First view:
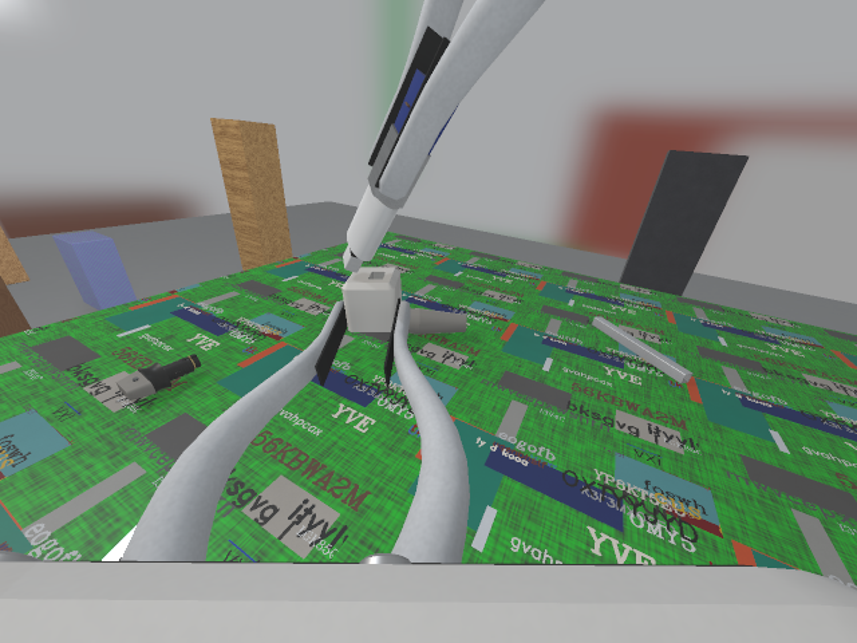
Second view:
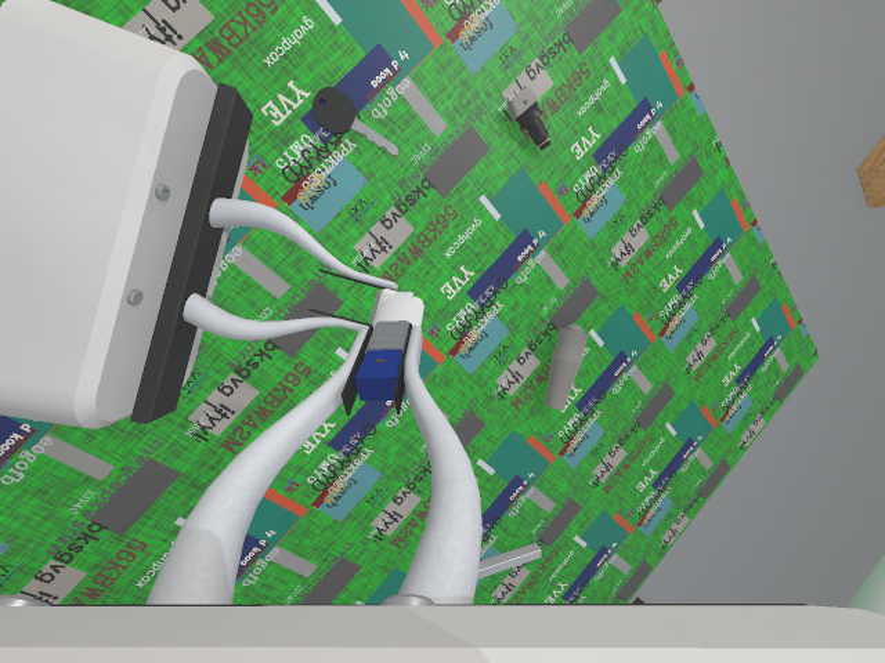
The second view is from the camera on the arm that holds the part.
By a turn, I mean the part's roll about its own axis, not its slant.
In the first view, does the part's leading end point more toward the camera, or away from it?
away
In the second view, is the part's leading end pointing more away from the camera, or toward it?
away
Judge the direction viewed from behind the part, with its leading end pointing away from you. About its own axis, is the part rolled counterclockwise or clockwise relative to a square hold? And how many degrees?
0 degrees
